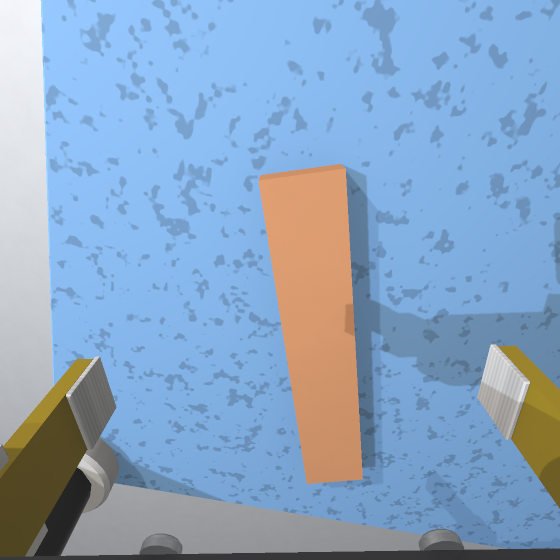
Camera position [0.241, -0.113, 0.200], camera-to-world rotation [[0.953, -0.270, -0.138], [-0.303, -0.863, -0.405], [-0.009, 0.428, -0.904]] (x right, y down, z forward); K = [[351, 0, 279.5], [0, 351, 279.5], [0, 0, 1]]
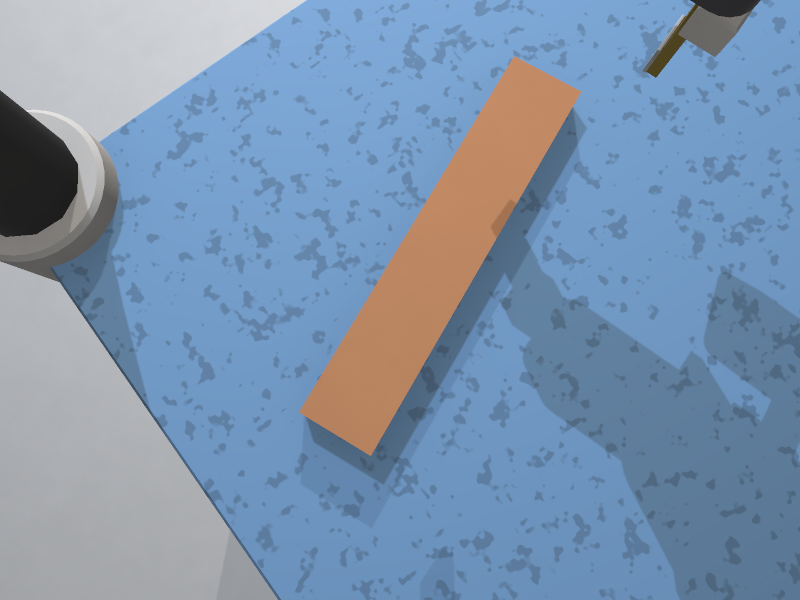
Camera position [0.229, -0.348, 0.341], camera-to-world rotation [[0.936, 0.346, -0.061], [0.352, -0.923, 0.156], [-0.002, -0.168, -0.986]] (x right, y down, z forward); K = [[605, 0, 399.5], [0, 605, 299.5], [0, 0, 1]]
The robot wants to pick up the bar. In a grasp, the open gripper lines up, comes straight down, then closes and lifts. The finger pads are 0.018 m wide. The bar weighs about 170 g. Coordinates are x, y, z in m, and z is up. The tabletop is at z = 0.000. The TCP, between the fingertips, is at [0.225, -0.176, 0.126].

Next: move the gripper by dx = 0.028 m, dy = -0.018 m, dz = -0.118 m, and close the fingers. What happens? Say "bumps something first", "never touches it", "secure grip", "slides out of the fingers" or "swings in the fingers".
secure grip
